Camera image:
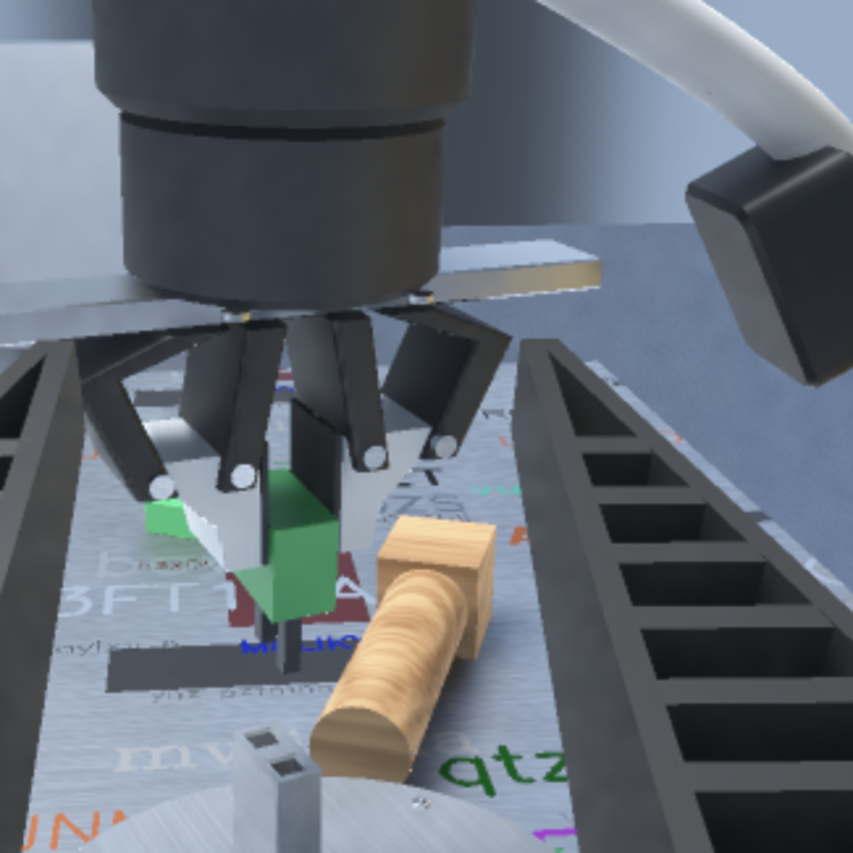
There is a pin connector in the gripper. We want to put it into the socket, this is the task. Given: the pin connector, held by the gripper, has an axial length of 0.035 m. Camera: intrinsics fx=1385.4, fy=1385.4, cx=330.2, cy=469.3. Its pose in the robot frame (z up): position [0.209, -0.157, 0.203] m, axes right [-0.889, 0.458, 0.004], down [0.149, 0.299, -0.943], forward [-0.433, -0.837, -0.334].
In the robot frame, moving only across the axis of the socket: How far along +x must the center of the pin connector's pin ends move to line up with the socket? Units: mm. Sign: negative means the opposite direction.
0.0
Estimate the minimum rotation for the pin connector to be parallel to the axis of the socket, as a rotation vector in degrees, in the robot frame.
[6, -1, 0]
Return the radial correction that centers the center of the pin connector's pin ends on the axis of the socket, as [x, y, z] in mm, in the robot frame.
[0.0, -1.2, 0.0]
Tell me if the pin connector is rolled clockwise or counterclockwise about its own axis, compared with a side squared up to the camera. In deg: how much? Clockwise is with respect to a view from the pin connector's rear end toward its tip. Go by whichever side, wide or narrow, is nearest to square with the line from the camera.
23 degrees counterclockwise
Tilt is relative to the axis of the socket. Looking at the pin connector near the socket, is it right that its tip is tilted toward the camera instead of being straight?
No
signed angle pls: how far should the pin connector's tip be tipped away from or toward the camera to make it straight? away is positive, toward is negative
-6°
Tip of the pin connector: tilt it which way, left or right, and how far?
2° to the right
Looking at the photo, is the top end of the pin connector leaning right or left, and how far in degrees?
Right, 2°
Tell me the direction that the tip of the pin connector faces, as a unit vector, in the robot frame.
[-0.01, -0.10, -0.99]
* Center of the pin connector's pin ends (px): (277, 652)
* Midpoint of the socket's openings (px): (275, 750)
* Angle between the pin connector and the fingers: 4 degrees
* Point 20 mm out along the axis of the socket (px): (274, 665)
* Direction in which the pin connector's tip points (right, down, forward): [-0.04, 0.91, 0.42]
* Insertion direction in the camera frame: [0.00, 0.94, 0.33]
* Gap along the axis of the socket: 23.4 mm
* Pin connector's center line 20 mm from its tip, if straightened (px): (276, 562)
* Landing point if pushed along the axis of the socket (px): (278, 753)
